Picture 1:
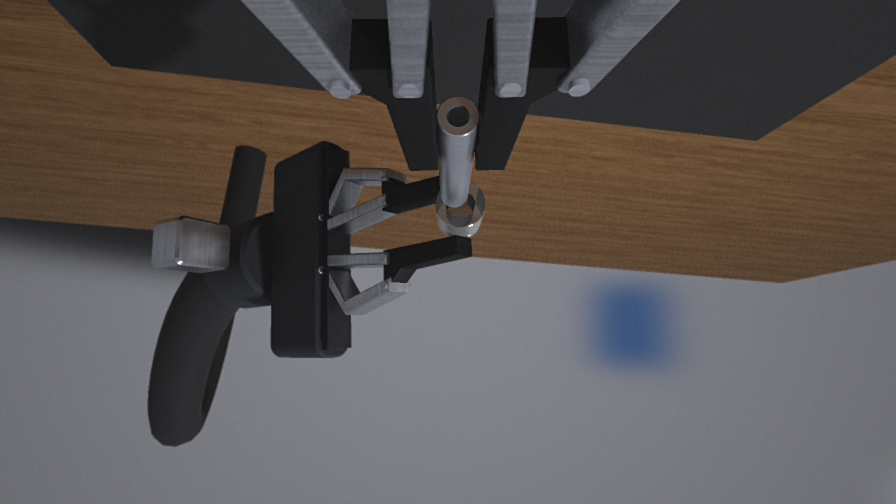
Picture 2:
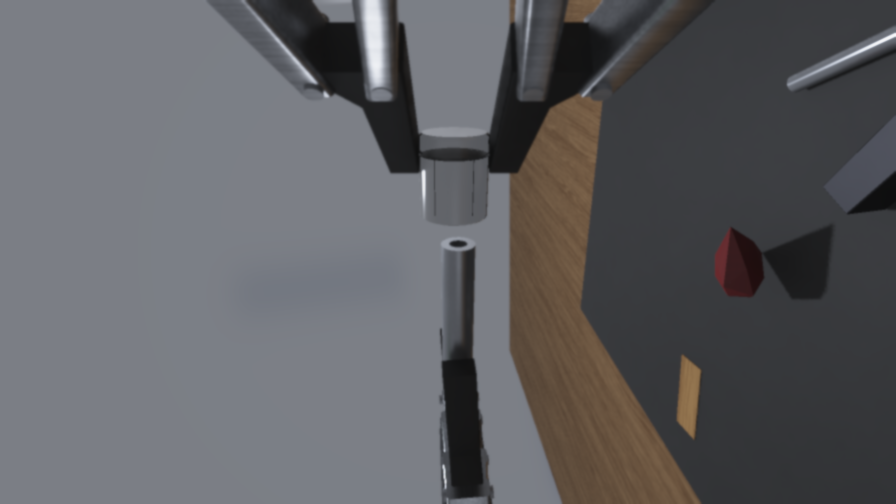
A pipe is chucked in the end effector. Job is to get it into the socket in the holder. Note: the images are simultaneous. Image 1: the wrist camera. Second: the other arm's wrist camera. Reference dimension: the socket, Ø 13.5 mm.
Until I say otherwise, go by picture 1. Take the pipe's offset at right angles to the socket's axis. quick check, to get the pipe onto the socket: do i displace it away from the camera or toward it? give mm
toward the camera, 1.3 mm
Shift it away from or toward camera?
Toward
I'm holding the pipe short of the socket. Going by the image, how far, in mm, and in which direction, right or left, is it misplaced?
3.1 mm, left
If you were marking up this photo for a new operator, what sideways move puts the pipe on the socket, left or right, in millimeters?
Right, 3.1 mm
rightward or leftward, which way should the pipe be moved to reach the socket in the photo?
rightward
